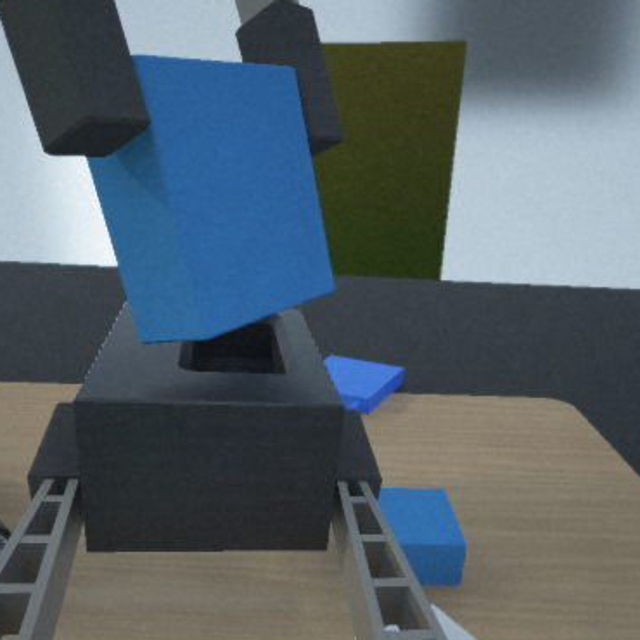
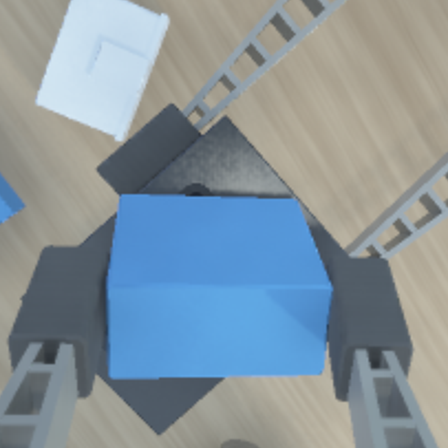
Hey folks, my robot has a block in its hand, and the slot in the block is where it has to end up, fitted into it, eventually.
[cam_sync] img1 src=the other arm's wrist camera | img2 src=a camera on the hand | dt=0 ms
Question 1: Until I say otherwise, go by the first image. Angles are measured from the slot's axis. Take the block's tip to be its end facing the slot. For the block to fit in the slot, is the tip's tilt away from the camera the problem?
No
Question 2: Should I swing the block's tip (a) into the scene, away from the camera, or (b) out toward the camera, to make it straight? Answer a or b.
a
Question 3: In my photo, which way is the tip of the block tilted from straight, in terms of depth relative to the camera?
Toward the camera
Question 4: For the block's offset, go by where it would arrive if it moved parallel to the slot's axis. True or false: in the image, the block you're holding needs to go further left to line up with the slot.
True
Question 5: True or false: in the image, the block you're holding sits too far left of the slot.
False
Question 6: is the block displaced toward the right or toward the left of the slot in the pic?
toward the right
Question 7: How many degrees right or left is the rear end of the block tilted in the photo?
16° left.
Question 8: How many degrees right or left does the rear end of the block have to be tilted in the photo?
16° right.
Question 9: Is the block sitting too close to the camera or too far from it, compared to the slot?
Too close
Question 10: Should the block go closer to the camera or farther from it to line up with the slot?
Farther
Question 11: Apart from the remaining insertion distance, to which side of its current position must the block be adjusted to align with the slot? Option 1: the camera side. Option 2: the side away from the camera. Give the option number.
2
